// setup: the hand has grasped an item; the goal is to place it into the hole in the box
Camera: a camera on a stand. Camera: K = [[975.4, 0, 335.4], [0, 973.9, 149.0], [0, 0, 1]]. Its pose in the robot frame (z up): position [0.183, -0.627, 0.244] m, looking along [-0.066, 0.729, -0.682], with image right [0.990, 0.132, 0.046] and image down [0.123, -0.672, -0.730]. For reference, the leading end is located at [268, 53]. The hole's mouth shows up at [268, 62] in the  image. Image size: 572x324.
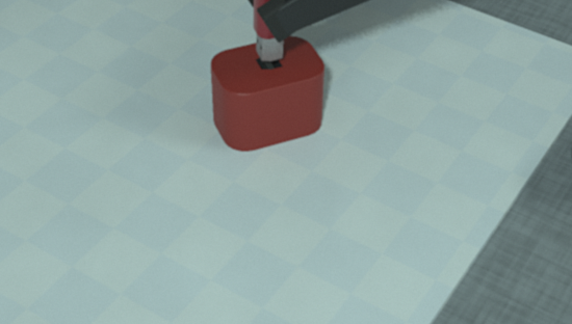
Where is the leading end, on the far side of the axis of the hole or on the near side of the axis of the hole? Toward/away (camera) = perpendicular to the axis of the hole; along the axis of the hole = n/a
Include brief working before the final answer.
Leading end at [268, 53], hole at [268, 62]
Gap along the axis ≈ 4.8 mm
Pushed straight in, it lands at [268, 63]
Its miss has a component of 1.8 px to the near side
Scale that way ≈ 1.72 px/mm
Offset = 1.8 / 1.72 = 1.0 mm
Answer: near side

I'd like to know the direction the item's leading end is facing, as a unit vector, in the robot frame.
[-0.05, 0.14, -0.99]

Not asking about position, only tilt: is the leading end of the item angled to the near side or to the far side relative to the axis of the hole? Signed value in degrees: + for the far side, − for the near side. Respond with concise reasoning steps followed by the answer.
Leading end at [268, 53]
10 mm back along its center line: [269, 33]
If it were straight, that would be at [268, 30]
The difference has a component of 2.5 px to the near side
At about 1.71 px/mm, that's 2.5 / 1.71 = 1.5 mm
Its tail end leans asin(1.5 / 10) = 9° that way, so its leading end points to the far side
Answer: 9

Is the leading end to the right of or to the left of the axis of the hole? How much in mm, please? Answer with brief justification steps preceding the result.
Leading end at [268, 53], hole at [268, 62]
Gap along the axis ≈ 4.8 mm
Pushed straight in, it lands at [268, 63]
Its miss has a component of 0.1 px right
Scale that way ≈ 2.8 px/mm
Offset = 0.1 / 2.8 = 0.0 mm
Answer: 0.0 mm

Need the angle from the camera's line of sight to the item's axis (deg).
44

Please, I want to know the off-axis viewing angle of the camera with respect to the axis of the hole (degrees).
52

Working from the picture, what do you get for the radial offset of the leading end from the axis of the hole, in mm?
1.0
